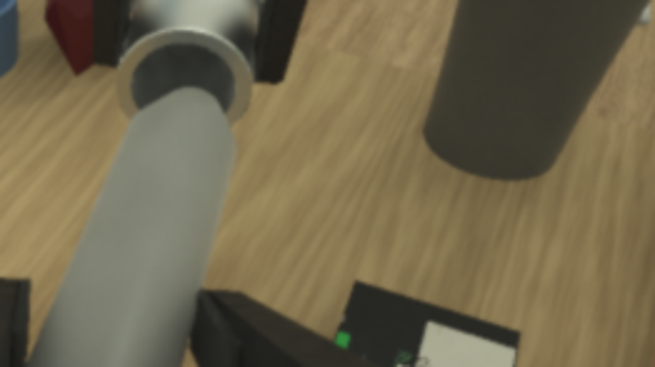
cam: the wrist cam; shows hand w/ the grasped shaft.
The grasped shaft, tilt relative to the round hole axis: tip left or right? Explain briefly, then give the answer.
Tip at [191, 113]
50 mm back along its center line: [145, 245]
If it were straight, that would be at [170, 252]
The difference has a component of 25.6 px left
At about 5.3 px/mm, that's 25.6 / 5.3 = 4.8 mm
Its tail end leans asin(4.8 / 50) = 6° that way, so its tip points right
Final answer: right
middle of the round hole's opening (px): [182, 88]
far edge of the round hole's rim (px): [175, 130]
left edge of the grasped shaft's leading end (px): [161, 107]
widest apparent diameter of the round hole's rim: 105 px
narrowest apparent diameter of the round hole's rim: 87 px
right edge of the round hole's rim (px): [235, 94]
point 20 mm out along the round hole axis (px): [174, 134]
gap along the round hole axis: 10.4 mm
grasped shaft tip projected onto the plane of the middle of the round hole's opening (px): [194, 89]
